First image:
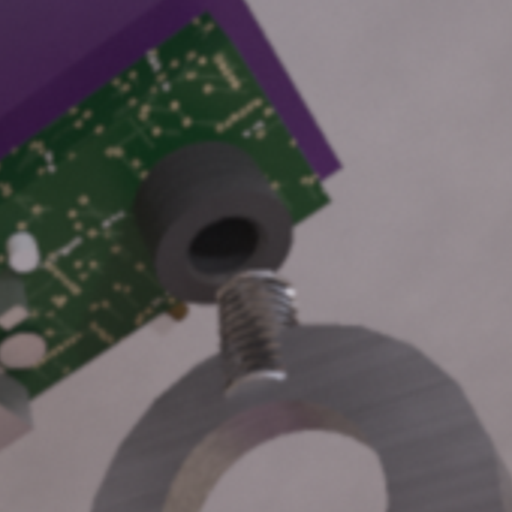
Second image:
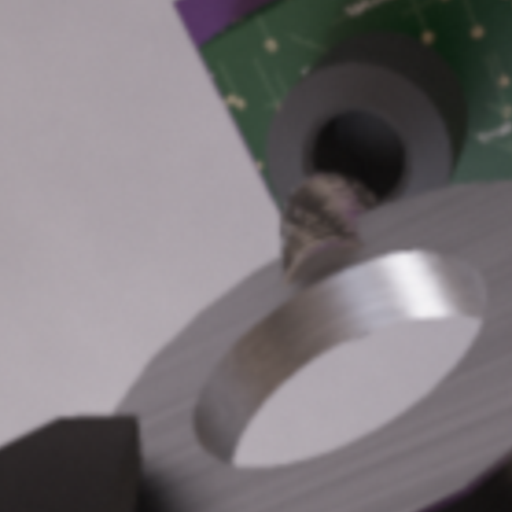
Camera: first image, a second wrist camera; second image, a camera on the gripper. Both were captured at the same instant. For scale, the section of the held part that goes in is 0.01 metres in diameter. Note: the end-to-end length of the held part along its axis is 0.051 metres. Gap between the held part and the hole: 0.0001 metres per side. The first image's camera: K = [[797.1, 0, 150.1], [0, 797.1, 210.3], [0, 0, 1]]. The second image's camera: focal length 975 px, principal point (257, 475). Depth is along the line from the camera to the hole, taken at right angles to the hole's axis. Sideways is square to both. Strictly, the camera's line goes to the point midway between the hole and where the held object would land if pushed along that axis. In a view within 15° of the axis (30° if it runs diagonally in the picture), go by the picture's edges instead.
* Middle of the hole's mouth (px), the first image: (226, 251)
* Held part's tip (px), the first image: (256, 296)
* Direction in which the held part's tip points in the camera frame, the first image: [0.03, -0.64, 0.77]
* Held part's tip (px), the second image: (329, 220)
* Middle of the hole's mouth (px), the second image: (356, 162)
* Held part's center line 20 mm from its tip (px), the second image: (341, 318)
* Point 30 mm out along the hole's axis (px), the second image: (273, 292)
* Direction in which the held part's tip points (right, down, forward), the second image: [0.01, -0.61, 0.79]
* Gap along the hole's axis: 11.1 mm
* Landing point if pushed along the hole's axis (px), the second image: (355, 178)
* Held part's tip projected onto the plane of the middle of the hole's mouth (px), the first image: (226, 241)

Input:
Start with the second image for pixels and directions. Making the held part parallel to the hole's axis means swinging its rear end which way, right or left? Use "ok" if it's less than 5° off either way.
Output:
Left

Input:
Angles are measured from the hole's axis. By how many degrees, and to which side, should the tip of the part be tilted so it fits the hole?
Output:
17° to the right

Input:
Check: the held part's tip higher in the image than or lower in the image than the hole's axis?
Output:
Lower

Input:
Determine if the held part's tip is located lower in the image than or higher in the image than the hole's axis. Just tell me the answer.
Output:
Lower

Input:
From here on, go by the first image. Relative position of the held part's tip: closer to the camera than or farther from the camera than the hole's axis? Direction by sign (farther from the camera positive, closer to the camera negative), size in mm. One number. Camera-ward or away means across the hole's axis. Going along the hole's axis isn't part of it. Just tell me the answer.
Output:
-1.6

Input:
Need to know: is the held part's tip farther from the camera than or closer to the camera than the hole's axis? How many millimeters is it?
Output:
1.6 mm closer
